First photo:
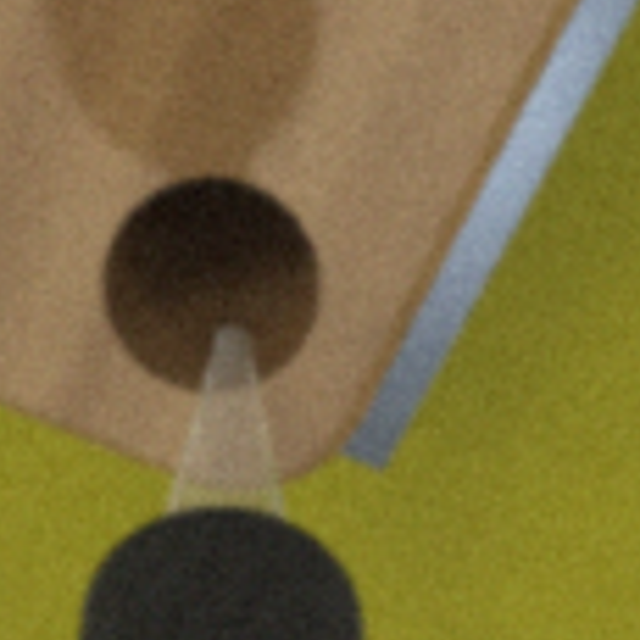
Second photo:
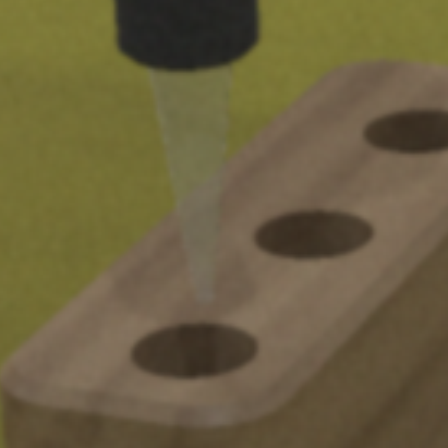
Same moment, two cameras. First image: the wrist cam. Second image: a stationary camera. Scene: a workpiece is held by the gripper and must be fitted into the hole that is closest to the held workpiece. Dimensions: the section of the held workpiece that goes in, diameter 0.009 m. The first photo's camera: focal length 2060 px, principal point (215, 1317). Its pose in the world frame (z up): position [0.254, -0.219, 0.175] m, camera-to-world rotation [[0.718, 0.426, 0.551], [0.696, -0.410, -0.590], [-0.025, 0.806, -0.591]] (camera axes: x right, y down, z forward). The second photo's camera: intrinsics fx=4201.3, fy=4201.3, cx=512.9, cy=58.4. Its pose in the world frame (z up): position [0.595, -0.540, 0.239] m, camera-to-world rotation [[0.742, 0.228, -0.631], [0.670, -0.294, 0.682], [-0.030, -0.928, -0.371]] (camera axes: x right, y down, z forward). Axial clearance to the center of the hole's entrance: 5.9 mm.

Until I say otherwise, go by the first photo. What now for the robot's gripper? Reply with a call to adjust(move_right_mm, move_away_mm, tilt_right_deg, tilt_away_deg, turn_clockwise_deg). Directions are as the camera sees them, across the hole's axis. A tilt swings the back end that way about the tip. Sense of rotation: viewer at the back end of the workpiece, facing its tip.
adjust(-1.4, 0.0, 0, 0, 0)
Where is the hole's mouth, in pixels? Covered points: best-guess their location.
(211, 289)
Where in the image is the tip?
(232, 340)
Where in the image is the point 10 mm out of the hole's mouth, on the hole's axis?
(207, 375)
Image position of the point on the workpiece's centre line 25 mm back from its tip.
(223, 584)
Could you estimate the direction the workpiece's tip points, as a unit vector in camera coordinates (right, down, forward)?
[0.02, -0.80, 0.59]
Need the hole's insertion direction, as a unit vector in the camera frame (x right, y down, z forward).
[0.03, -0.81, 0.59]
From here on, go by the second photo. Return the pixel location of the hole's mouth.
(194, 350)
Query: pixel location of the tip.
(204, 299)
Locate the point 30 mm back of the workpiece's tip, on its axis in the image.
(188, 33)
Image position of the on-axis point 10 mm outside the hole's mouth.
(188, 264)
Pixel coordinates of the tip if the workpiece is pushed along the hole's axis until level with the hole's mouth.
(207, 350)
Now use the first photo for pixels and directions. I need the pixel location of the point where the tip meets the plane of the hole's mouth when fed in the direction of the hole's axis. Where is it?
(234, 290)
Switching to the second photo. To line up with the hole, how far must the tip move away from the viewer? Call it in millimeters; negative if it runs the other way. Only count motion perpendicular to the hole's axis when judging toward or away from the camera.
0.1
